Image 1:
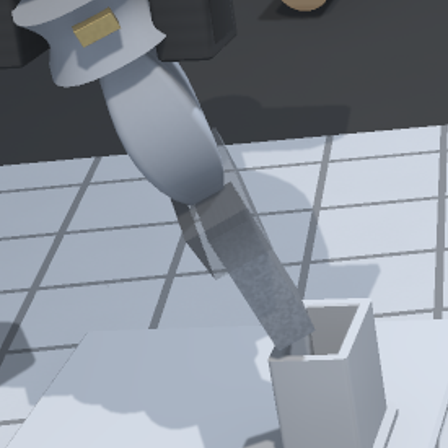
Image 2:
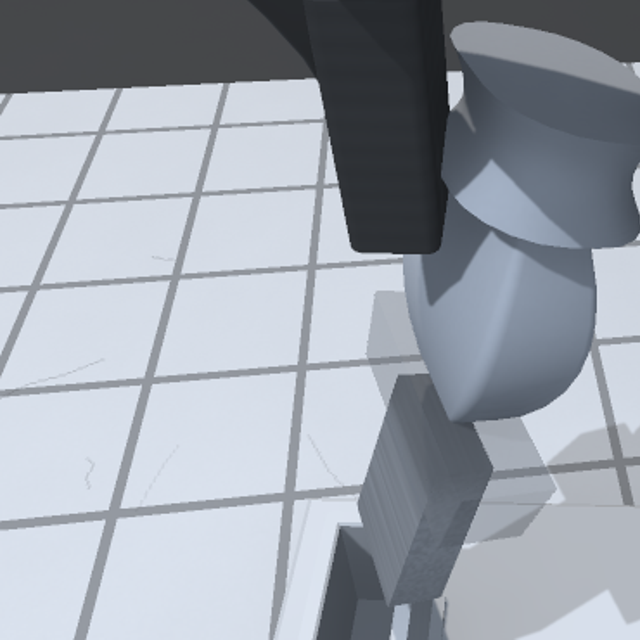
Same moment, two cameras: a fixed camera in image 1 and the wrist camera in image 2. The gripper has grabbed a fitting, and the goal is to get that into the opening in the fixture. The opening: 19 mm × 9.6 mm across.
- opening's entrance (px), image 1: (321, 328)
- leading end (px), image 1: (288, 320)
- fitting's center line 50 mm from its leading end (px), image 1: (145, 93)
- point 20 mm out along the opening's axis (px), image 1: (305, 227)
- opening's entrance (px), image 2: (361, 588)
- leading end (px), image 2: (396, 552)
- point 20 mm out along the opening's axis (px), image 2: (342, 506)
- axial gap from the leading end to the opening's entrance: 3.7 mm
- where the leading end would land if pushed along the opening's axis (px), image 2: (398, 566)
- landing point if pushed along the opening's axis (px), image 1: (291, 338)
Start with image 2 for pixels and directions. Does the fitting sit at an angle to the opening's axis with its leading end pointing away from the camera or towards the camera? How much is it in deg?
towards, 4°
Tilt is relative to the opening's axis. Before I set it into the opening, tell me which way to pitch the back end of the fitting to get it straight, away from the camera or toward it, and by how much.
Toward the camera by 4°
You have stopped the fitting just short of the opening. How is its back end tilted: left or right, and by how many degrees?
Right, 20°
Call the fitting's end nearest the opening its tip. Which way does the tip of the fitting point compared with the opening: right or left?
Left
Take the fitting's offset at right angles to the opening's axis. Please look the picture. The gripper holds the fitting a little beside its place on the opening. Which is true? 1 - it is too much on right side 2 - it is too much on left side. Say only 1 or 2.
1
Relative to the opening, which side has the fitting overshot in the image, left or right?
Right
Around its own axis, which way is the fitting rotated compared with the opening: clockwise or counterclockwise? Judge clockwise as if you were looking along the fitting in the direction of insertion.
counterclockwise
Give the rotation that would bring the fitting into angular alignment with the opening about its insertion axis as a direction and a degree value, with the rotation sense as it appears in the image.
clockwise 23 deg
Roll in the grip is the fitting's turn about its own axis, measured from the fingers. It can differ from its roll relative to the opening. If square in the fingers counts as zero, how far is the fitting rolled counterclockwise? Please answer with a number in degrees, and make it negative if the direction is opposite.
25
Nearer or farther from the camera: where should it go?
nearer
